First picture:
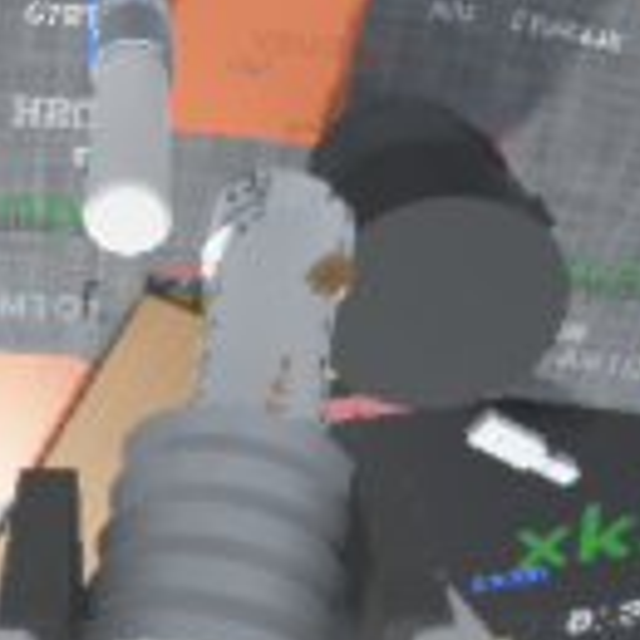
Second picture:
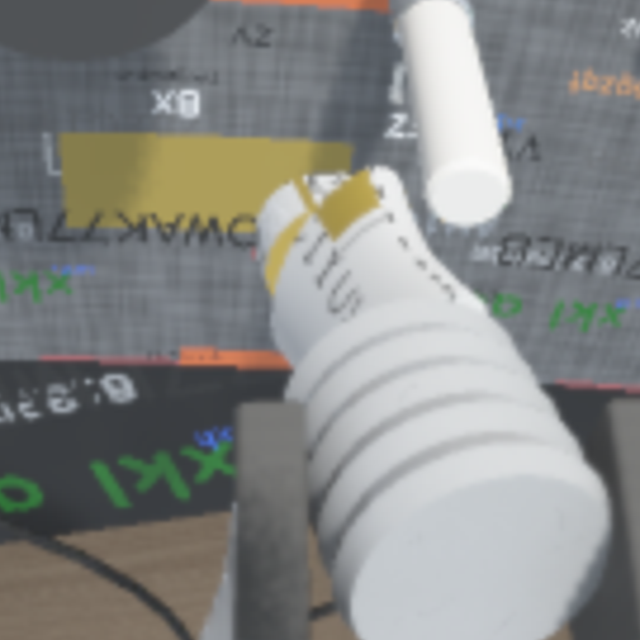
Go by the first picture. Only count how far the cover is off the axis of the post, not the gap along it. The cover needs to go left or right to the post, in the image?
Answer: Left
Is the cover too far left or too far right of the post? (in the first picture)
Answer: right
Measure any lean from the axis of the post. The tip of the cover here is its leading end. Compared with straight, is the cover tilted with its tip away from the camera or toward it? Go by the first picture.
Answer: It's tilted with its tip toward the camera.
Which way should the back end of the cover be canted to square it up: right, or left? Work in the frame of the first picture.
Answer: It should be canted right.
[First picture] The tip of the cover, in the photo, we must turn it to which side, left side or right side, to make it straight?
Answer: left
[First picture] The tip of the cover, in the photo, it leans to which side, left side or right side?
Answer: right
